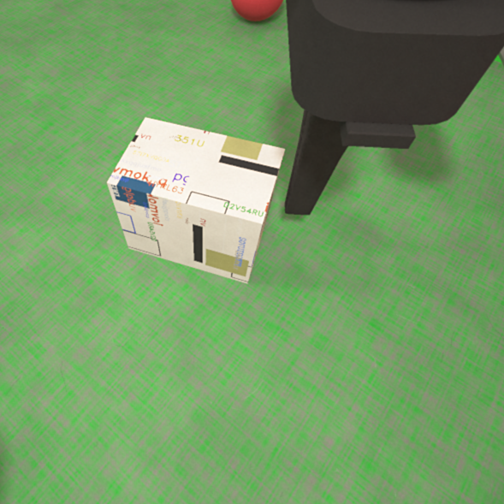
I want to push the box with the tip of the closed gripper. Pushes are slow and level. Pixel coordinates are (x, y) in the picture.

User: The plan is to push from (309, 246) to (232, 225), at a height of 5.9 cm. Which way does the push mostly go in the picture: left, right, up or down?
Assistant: left

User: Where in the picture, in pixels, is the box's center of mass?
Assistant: (198, 203)

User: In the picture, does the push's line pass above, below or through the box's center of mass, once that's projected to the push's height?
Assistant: Below it

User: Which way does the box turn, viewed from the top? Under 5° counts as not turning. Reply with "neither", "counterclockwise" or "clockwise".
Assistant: clockwise
